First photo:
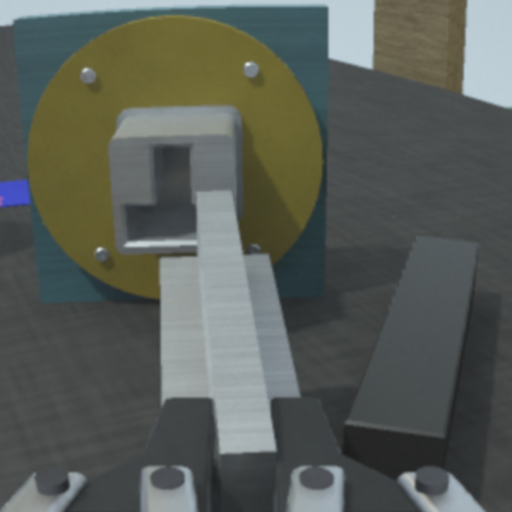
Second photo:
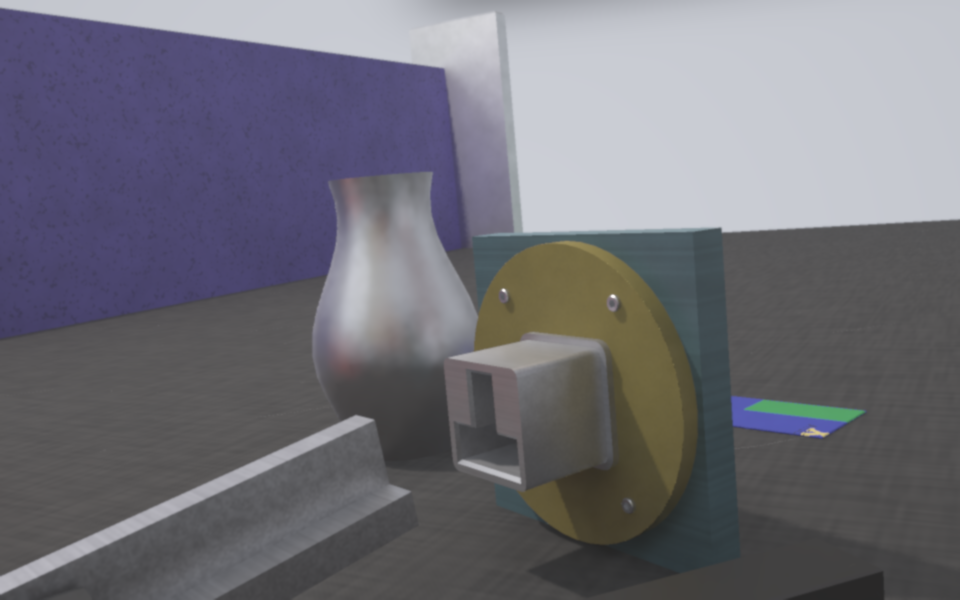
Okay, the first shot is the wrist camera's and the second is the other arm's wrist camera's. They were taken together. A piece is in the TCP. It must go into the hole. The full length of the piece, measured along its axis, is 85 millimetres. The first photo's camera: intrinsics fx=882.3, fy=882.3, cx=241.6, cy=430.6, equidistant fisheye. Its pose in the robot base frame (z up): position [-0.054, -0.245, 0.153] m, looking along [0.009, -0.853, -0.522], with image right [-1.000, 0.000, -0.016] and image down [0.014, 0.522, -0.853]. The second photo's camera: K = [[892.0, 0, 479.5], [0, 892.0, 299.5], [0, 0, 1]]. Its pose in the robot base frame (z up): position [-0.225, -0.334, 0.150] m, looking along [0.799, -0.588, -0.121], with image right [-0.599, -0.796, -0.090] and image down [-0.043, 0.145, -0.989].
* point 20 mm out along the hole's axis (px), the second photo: [421, 439]
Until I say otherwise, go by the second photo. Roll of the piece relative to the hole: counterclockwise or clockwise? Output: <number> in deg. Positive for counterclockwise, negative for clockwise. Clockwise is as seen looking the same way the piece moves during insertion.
-1
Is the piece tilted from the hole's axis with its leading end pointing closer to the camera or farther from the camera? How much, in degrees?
farther, 2°
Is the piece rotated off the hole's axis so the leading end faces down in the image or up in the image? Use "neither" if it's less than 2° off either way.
up
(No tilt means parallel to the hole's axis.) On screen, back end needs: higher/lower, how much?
Higher, 9°
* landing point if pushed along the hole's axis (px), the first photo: [218, 191]
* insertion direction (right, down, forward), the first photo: [0.00, -0.52, 0.85]
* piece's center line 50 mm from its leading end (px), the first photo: [230, 371]
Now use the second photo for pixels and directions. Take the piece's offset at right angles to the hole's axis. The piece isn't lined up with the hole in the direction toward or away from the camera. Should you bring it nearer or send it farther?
Farther
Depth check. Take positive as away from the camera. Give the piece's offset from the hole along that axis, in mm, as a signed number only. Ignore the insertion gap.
-11.7
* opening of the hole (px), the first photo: [173, 195]
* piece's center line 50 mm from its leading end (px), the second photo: [174, 568]
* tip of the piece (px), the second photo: [376, 466]
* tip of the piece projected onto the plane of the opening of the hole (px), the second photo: [510, 426]
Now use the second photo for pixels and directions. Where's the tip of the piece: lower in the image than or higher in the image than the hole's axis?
lower
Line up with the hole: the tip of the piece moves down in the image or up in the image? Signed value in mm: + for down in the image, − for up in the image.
-3.1
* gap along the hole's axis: 40.3 mm
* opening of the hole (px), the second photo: [483, 422]
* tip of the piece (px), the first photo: [214, 240]
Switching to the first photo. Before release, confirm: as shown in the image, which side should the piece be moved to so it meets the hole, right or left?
Left
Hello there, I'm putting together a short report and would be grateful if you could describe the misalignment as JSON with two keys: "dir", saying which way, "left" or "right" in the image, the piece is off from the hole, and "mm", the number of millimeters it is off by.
{"dir": "right", "mm": 11.7}
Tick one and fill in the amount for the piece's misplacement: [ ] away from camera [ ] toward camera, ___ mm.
Toward camera, 3.2 mm
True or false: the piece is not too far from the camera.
True
